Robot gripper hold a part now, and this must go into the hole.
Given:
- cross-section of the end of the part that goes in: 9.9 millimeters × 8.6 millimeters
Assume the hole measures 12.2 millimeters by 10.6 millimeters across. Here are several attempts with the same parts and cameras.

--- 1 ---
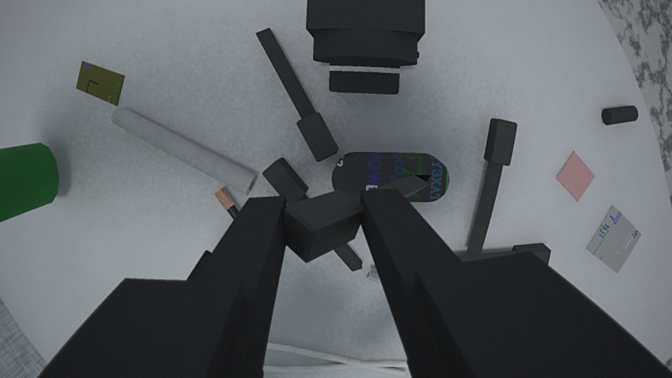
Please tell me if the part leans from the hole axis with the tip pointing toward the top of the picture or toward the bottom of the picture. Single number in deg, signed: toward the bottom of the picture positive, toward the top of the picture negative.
0

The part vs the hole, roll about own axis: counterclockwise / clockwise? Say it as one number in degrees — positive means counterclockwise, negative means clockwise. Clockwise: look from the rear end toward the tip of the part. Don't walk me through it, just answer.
-22

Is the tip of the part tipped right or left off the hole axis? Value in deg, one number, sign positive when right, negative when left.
34

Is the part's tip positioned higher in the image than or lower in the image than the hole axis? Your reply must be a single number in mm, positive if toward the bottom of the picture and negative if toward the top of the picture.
-1

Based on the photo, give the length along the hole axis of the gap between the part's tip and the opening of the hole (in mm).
13 mm

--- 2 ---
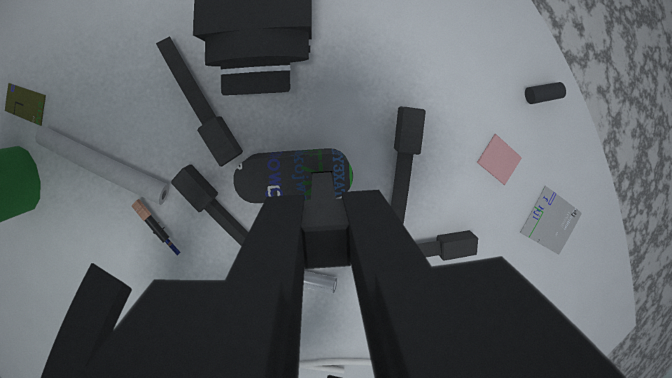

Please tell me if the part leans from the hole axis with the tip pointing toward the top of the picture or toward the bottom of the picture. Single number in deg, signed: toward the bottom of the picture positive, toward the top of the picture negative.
0

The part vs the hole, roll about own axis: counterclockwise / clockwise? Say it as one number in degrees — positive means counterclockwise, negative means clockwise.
0

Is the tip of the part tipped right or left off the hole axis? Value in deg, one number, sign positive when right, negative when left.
0

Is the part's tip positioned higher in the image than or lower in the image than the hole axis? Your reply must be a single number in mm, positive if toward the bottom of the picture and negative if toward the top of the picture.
0

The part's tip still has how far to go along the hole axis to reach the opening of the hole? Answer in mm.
Can't tell exactly from nearly end-on: probably 0 to 9 mm. A side view would settle it.

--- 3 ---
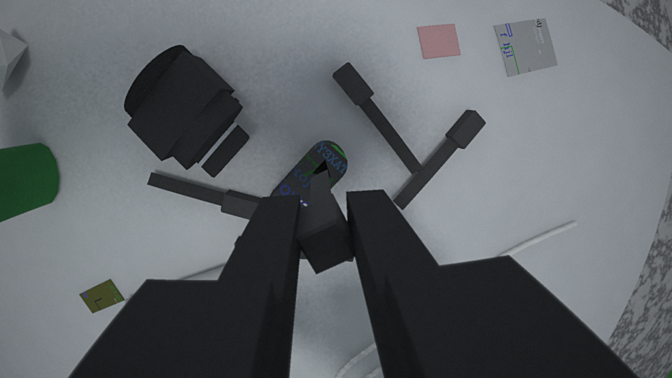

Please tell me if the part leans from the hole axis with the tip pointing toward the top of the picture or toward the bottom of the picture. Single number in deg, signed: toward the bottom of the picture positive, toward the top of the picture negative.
0

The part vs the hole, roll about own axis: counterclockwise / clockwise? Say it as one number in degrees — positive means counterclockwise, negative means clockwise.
-21

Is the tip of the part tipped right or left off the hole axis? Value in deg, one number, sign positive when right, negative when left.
0

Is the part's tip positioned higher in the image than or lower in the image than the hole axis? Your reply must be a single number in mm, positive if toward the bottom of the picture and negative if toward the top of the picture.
-1

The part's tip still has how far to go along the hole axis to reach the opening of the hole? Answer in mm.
Can't tell exactly from nearly end-on: probably 17 to 38 mm. A side view would settle it.

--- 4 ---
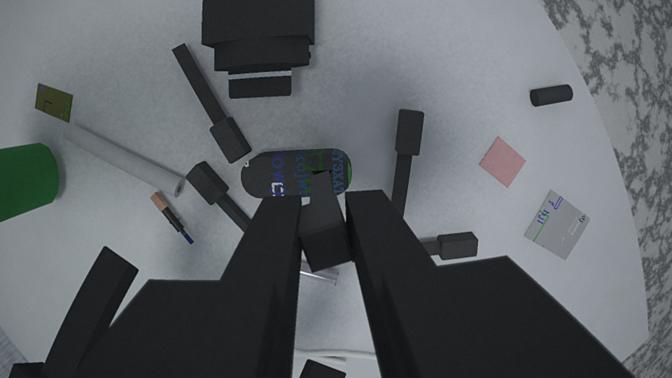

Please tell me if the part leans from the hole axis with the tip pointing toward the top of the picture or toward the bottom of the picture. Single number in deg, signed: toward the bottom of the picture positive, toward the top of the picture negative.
1

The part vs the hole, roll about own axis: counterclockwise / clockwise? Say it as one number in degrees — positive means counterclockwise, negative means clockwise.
15

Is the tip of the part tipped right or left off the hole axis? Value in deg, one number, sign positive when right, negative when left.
-6

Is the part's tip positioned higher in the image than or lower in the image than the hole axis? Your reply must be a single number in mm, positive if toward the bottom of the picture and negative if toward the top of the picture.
-2

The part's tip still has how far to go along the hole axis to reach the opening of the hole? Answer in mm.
Can't tell exactly from nearly end-on: probably 1 to 21 mm. A side view would settle it.

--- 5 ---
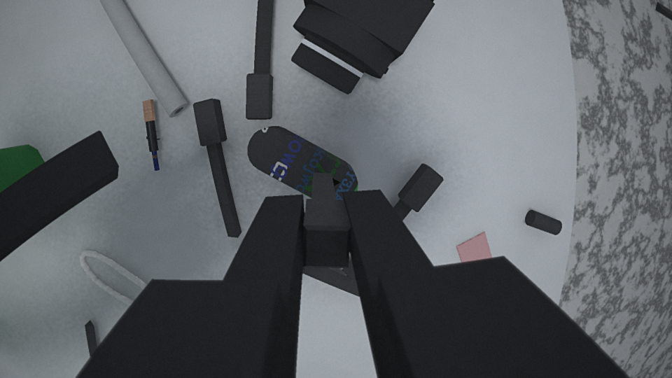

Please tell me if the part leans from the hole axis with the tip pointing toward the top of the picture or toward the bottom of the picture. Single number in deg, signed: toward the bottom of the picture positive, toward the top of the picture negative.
-2

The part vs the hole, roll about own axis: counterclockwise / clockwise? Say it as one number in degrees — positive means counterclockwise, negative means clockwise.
26

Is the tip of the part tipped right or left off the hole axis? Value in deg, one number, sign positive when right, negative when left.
-2

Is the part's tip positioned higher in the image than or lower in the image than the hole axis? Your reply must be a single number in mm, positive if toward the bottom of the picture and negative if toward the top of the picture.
-3

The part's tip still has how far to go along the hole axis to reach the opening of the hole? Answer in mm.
Can't tell exactly from nearly end-on: probably 0 to 12 mm. A side view would settle it.

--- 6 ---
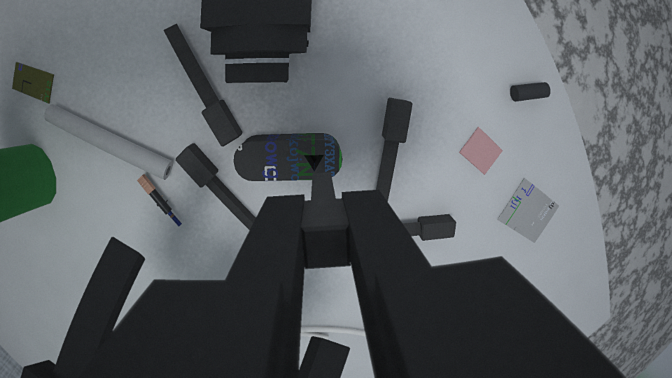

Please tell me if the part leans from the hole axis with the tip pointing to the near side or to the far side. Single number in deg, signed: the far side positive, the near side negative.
5

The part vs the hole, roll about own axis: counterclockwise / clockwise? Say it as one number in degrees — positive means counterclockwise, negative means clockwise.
2

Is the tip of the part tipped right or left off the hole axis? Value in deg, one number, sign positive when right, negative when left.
0

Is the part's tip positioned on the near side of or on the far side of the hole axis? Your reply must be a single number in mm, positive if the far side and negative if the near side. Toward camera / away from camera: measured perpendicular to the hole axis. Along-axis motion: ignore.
4

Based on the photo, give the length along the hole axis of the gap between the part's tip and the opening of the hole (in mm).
20 mm

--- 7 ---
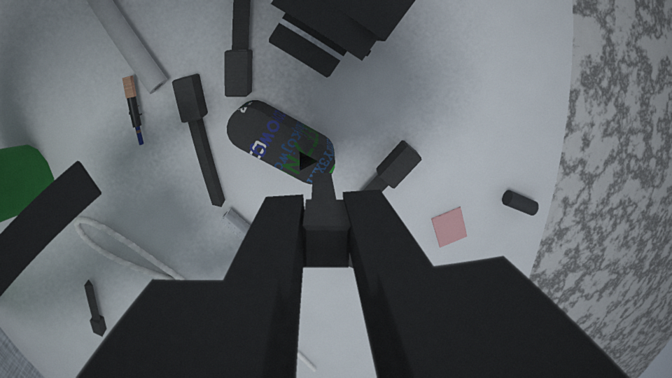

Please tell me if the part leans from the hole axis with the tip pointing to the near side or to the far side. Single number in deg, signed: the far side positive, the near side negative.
12

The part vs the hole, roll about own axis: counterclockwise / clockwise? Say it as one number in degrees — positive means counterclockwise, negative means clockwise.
29

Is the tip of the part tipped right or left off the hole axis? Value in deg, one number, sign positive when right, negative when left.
0

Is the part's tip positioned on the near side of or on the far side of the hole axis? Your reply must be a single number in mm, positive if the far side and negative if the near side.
5

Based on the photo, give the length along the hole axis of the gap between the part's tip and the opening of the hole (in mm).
11 mm

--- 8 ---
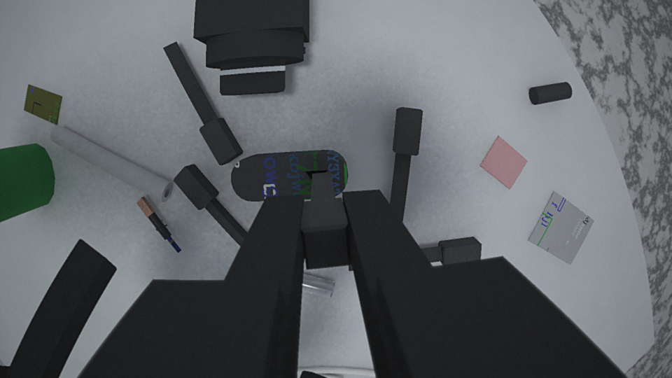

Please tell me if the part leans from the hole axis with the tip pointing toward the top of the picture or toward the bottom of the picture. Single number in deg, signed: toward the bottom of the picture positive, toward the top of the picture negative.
-3

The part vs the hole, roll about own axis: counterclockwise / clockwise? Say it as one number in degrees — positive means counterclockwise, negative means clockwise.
3

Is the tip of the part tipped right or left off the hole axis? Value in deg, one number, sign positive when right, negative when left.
-4

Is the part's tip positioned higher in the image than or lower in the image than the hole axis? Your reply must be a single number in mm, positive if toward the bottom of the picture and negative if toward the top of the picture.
0

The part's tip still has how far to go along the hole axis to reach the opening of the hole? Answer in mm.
Can't tell exactly from nearly end-on: probably 0 to 10 mm. A side view would settle it.
